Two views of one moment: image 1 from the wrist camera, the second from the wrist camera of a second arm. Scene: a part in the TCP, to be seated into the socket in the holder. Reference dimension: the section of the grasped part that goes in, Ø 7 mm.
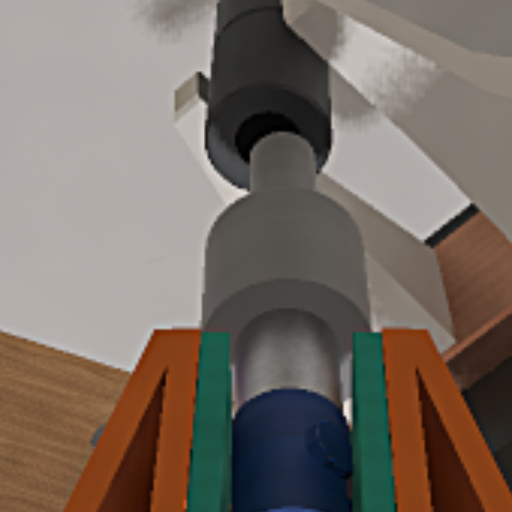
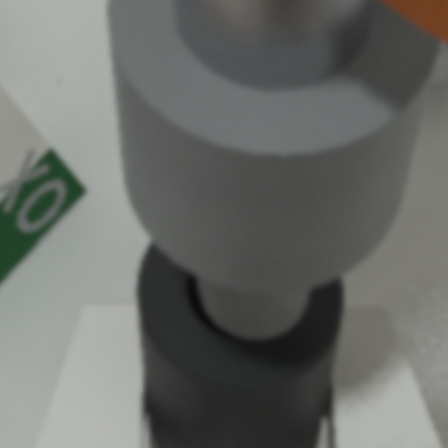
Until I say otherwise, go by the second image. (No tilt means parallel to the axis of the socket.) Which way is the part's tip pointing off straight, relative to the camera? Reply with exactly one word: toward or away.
away
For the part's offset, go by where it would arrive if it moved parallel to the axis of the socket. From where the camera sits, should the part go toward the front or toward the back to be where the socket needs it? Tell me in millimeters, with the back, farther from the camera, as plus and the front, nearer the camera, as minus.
+1.3 mm
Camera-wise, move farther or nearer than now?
Farther
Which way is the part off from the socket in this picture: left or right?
right
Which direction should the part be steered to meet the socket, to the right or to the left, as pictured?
It should be steered to the left.
